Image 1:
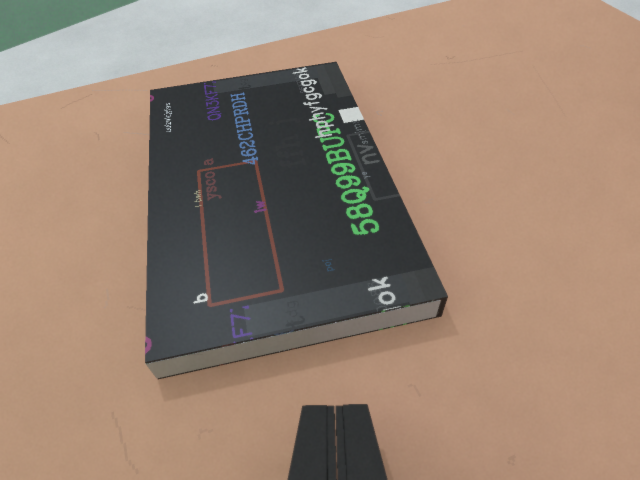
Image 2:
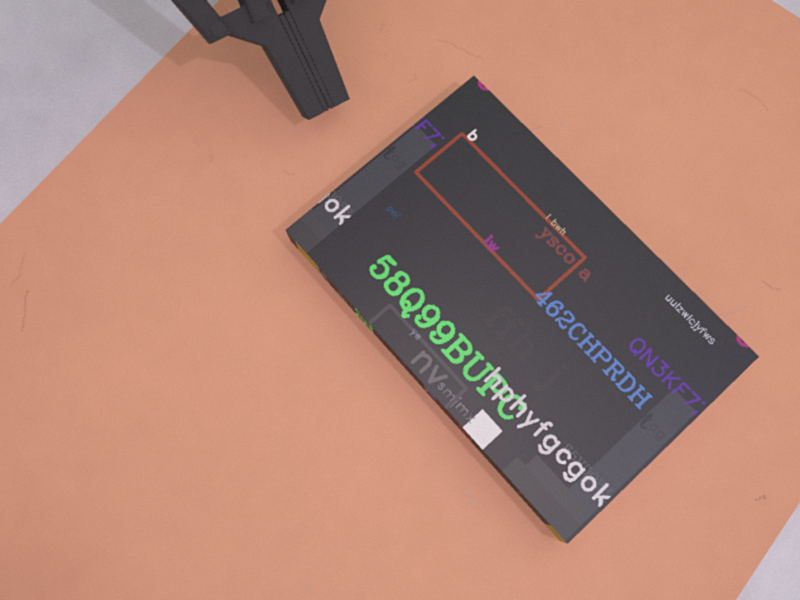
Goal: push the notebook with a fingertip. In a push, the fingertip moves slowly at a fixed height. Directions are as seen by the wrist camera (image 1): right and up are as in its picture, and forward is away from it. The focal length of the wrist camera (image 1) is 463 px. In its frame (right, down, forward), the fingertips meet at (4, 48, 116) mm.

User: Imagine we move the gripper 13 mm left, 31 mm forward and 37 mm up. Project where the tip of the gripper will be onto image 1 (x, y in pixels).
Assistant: (291, 273)

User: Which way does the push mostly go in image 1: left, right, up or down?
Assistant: up

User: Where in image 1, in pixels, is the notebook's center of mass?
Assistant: (268, 182)

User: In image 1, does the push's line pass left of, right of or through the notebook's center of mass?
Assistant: Through it

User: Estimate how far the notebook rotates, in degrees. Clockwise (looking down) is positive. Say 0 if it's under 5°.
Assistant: 0

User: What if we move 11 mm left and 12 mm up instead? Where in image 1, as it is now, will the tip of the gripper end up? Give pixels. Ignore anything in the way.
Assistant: (292, 382)
